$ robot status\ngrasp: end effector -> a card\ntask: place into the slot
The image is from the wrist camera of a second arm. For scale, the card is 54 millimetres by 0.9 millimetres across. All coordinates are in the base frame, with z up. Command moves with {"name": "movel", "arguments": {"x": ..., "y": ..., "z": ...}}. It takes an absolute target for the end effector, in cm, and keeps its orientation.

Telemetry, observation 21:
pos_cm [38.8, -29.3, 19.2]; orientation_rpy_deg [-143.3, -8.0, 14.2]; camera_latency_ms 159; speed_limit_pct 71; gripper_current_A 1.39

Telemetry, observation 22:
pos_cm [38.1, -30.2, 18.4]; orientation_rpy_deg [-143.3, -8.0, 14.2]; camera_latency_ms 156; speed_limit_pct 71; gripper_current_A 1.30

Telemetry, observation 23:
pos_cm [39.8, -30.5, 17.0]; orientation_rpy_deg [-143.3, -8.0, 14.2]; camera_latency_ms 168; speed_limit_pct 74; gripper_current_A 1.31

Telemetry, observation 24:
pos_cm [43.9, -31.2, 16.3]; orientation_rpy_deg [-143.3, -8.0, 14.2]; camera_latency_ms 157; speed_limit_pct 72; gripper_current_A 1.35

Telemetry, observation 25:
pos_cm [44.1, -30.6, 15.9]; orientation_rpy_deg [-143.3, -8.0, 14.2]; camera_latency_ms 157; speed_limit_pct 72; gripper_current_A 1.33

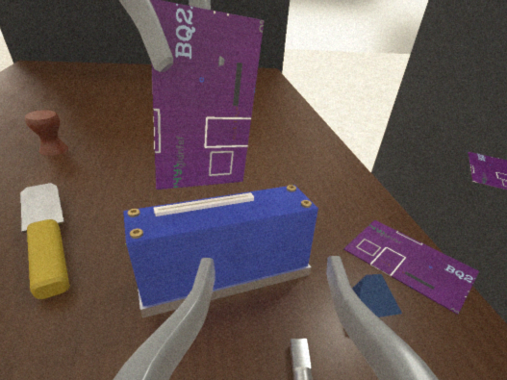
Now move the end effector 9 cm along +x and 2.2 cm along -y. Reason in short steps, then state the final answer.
Now at [44.1, -30.6, 15.9]
Move by [9.0, -2.2, 0.0]
x: 44.1 + 9.0 = 53.1
y: -30.6 - 2.2 = -32.8
z: 15.9 + 0.0 = 15.9
Answer: {"name": "movel", "arguments": {"x": 53.1, "y": -32.8, "z": 15.9}}
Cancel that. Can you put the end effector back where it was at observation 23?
{"name": "movel", "arguments": {"x": 39.8, "y": -30.5, "z": 17.0}}
